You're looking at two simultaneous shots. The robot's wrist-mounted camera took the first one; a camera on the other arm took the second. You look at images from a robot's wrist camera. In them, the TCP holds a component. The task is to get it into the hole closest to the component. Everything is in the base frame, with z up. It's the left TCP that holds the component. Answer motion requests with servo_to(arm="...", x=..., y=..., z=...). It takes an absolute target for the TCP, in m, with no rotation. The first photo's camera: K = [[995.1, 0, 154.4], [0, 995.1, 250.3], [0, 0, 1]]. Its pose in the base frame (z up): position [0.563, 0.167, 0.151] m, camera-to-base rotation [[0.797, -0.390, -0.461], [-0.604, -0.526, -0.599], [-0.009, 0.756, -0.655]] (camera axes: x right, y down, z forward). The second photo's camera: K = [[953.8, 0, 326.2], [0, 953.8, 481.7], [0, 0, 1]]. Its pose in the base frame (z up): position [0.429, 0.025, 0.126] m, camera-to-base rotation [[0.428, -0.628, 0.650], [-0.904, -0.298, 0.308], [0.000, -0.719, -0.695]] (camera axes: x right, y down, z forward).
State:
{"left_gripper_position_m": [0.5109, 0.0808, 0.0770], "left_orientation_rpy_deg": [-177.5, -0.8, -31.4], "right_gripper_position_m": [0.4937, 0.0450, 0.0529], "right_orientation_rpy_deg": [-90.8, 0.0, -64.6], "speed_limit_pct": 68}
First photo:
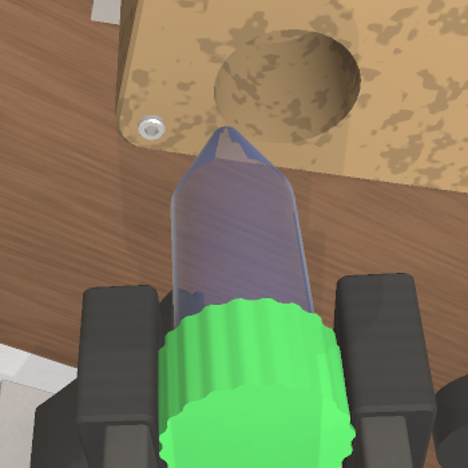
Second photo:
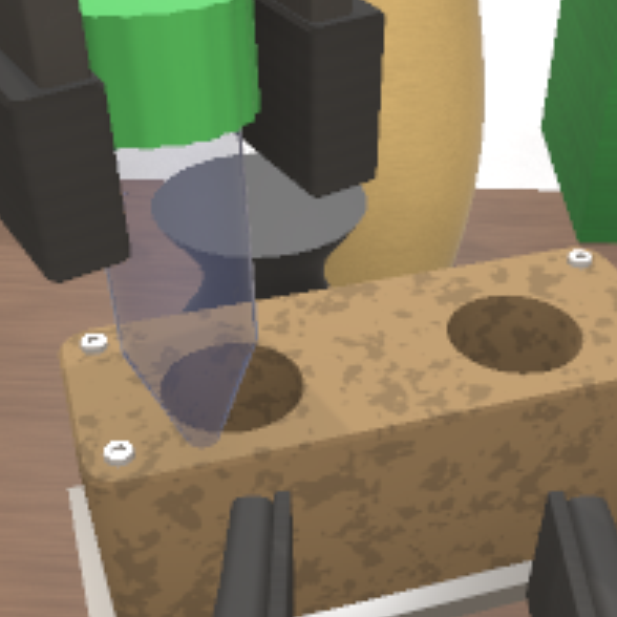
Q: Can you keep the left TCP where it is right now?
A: servo_to(arm="left", x=0.5109, y=0.0808, z=0.0770)
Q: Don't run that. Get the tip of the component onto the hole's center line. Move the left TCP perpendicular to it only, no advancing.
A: servo_to(arm="left", x=0.5229, y=0.0831, z=0.0770)
